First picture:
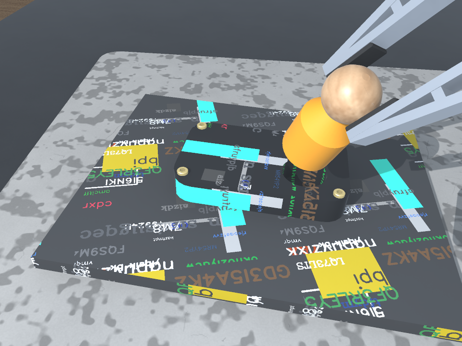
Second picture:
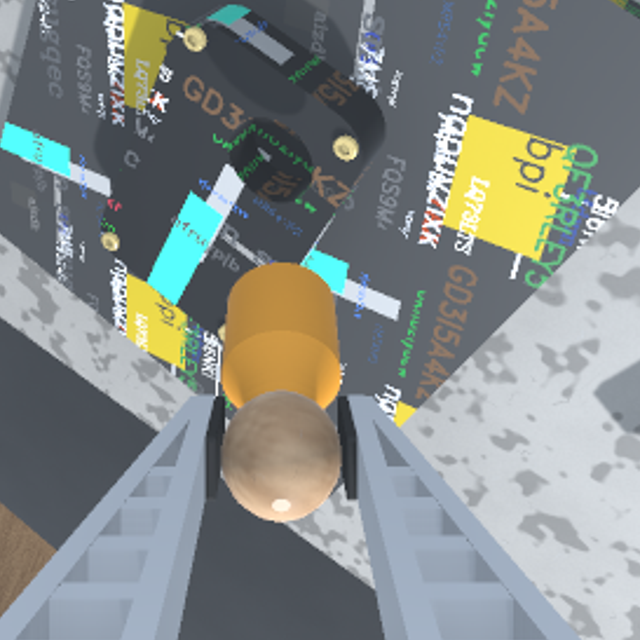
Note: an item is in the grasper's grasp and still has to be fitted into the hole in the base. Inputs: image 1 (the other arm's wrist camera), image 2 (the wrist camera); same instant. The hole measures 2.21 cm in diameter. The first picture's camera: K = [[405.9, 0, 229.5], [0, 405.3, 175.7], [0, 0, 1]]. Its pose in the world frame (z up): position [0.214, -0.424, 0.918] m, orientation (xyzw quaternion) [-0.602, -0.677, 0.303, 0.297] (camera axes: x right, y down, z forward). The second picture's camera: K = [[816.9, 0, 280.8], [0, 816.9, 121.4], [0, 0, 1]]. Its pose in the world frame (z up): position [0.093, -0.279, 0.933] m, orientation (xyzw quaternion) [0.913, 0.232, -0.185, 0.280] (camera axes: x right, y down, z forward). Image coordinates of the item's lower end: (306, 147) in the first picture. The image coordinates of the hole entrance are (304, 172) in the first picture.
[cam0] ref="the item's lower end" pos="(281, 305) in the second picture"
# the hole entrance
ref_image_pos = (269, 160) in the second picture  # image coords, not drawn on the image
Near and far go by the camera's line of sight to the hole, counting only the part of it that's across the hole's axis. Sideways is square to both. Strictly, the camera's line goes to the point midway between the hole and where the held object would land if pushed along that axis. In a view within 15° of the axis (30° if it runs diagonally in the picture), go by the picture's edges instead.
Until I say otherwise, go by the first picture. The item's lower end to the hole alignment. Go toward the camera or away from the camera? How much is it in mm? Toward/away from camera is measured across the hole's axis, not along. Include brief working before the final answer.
The first picture: leading end at (306, 147), hole at (304, 172)
The second picture: leading end at (281, 305), hole at (269, 160)
Let g be the gap along the axis, d the offset away from the first picture's camera, and s the offset to the right in the first picture
s ≈ -0.9 mm
In the first picture it looks 9.8 mm out along the axis: 0.79 g + 0.61 d = 9.8
In the second picture it looks 22.1 mm across the axis (down is positive): -0.99 d - 0.14 s = 22.1
Solving: g = 29.5 mm, d = -22.2 mm
So: Away, 22.2 mm
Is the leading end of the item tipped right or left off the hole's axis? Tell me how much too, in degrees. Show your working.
Leading end at (306, 147)
30 mm back along its center line: (341, 107)
If it were straight, that would be at (320, 79)
The difference has a component of 25.2 px right
At about 2.95 px/mm, that's 25.2 / 2.95 = 8.5 mm
Its rear end leans asin(8.5 / 30) = 16° that way, so its leading end points left
So: Left, 16 degrees
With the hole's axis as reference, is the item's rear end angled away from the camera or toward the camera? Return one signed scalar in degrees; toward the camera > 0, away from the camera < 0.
23
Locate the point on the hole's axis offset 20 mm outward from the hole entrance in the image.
(311, 138)
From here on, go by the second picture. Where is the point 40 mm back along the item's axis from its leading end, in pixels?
(281, 469)
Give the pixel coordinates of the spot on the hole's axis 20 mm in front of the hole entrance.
(224, 204)
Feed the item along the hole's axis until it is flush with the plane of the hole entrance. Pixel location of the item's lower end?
(342, 226)
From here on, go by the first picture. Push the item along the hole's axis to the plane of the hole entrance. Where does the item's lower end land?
(296, 201)
